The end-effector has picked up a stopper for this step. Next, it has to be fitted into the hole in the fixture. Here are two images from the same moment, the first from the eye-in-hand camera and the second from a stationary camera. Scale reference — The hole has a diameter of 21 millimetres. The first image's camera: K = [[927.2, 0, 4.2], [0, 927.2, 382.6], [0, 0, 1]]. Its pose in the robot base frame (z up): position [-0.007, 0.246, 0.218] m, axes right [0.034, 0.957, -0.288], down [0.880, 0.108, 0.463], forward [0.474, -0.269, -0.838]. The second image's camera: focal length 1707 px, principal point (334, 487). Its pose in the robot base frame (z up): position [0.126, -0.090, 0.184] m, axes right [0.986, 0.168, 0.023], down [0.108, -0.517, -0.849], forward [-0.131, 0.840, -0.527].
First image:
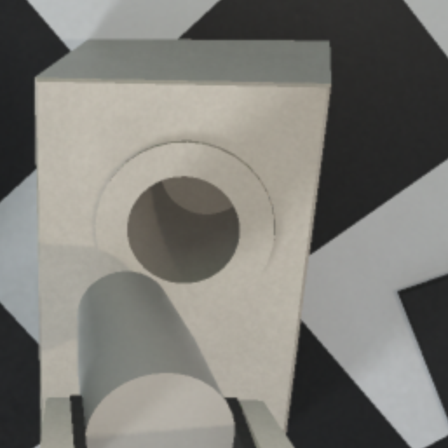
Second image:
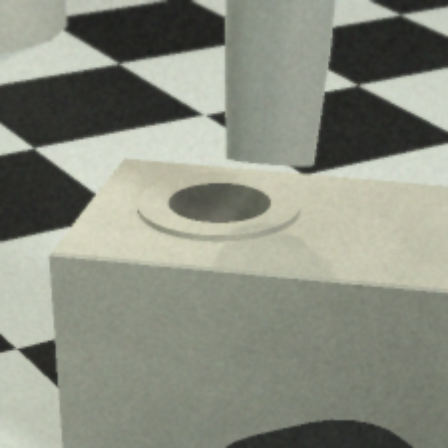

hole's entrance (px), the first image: (182, 231)
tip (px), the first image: (123, 314)
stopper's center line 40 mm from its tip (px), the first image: (156, 427)
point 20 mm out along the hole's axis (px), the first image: (167, 269)
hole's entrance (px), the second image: (219, 202)
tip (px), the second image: (269, 161)
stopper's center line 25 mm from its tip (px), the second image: (278, 28)
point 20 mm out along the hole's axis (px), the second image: (218, 107)
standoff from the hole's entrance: 0.013 m
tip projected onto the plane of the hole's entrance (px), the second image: (269, 223)
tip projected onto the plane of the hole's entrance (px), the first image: (135, 287)
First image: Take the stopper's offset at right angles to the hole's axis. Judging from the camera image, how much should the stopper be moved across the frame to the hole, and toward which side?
4 mm toward the right
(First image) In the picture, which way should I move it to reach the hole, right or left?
right
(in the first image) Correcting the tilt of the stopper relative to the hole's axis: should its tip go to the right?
yes
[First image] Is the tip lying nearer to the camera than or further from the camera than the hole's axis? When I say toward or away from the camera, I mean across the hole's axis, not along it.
further
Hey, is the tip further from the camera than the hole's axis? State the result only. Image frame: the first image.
yes
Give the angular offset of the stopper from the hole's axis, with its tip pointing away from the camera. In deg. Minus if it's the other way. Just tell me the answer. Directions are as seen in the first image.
5
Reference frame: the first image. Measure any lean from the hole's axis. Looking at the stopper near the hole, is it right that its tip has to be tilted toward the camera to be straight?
Yes
